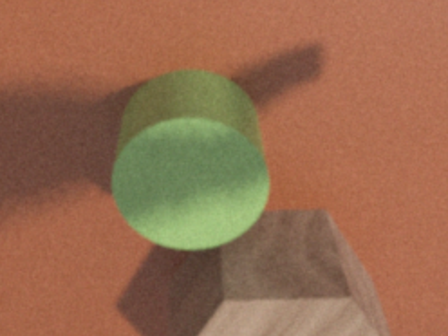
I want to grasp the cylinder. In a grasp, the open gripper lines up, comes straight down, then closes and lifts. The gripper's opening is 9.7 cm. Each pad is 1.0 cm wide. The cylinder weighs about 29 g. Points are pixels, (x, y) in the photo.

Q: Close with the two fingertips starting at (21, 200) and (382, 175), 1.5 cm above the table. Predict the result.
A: It's held firmly, and lifts cleanly.
